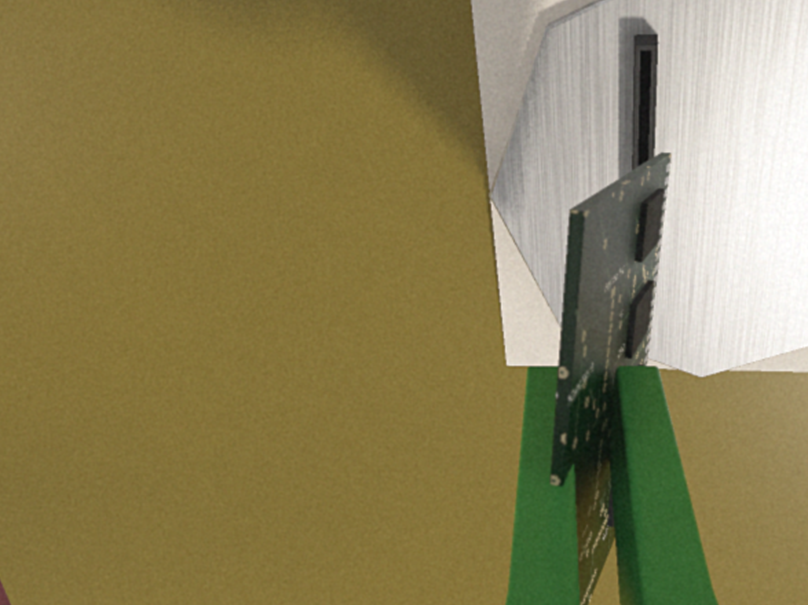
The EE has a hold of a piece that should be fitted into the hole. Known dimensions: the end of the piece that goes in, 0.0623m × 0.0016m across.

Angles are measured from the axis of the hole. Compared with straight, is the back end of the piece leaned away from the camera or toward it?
Toward the camera
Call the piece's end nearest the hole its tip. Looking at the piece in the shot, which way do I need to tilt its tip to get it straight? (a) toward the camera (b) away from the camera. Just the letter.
a
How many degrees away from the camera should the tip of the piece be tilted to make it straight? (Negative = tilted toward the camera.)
-16°
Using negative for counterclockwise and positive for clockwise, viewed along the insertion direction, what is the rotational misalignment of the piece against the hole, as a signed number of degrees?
+3°
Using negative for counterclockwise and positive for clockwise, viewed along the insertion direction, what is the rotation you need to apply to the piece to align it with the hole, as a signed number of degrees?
-3°
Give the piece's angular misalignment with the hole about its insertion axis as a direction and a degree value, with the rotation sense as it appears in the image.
clockwise 3 deg
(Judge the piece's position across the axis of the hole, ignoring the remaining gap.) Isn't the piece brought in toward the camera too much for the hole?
No
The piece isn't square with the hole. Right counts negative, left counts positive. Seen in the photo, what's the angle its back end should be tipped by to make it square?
-11°
